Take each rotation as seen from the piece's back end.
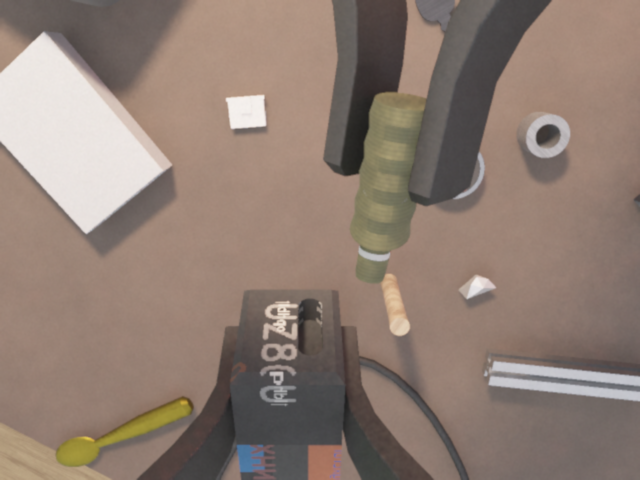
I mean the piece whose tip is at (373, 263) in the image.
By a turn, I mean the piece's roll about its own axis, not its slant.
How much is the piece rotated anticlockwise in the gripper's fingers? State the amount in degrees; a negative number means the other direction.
30
